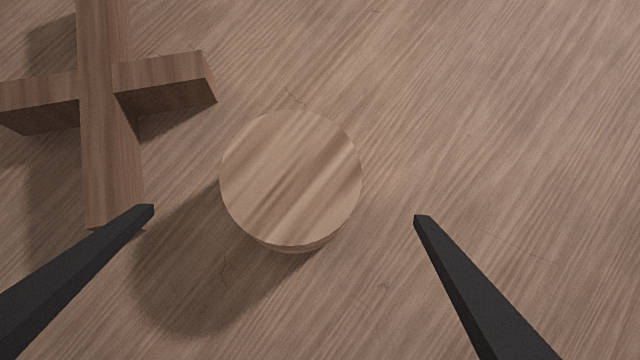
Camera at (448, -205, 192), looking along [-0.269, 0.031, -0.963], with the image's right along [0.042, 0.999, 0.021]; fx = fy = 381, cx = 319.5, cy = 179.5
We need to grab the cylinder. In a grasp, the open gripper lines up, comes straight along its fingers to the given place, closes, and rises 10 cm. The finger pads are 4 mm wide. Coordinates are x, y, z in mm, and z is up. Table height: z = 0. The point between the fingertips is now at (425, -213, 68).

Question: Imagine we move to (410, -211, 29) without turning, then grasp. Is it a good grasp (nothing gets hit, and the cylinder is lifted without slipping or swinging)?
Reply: Yes.

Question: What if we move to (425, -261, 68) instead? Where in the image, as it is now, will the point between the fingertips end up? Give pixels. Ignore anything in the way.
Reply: (135, 219)

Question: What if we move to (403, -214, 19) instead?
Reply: (288, 187)

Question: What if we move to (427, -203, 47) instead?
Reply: (316, 228)

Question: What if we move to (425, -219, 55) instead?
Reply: (270, 221)

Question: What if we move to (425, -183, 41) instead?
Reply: (363, 223)

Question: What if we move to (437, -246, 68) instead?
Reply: (180, 254)

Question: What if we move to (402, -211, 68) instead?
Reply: (290, 148)

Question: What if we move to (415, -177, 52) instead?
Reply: (383, 190)
